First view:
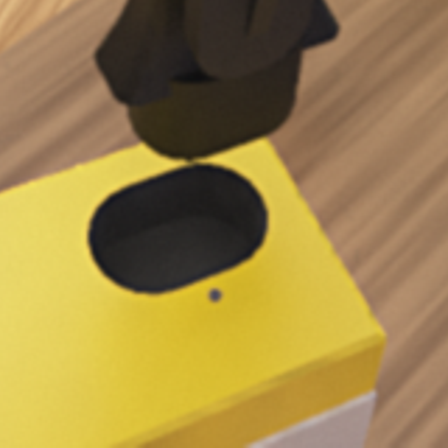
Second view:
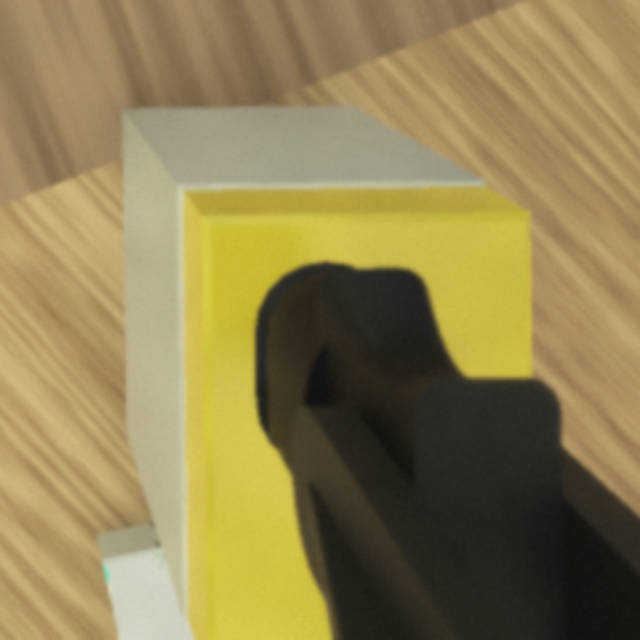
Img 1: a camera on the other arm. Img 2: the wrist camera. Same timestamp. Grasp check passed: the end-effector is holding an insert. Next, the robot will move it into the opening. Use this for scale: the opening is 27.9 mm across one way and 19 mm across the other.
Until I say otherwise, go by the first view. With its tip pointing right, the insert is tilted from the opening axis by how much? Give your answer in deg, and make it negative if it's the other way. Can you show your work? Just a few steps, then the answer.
Tip at (211, 107)
10 mm back along its center line: (216, 62)
If it were straight, that would be at (216, 62)
The difference has a component of 0.2 px left
At about 7.2 px/mm, that's 0.2 / 7.2 = 0.0 mm
Its tail end leans asin(0.0 / 10) = 0° that way
Answer: 0
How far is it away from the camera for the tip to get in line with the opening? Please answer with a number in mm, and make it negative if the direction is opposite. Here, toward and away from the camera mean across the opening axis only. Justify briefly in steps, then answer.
The first view: tip at (211, 107), opening at (178, 226)
The second view: tip at (334, 375), opening at (327, 366)
Let g be the gap along the axis, d the offset away from the first view's camera, and s the offset to the right in the first view
s ≈ 3.1 mm
In the first view it looks 16.6 mm out along the axis: 0.55 g + 0.84 d - 0.01 s = 16.6
In the second view it looks 1.2 mm out along the axis: 0.43 g - 0.83 d - 0.36 s = 1.2
Solving: g = 19.3 mm, d = 7.2 mm
Answer: -7.2
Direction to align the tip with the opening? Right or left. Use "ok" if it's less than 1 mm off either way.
Left
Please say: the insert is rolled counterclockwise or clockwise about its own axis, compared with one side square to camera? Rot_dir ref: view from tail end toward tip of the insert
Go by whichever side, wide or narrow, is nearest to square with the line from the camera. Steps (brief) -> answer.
Across its tip, its midline runs from (137, 133) to (283, 82)
Square to the camera, that would run from (130, 98) to (293, 117)
So it's rolled about 31° counterclockwise
Answer: Counterclockwise
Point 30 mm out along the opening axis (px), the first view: (190, 99)
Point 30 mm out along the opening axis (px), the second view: (406, 470)
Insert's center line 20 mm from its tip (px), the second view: (390, 451)
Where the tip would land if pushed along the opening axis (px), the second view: (291, 319)
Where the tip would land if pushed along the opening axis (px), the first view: (203, 187)
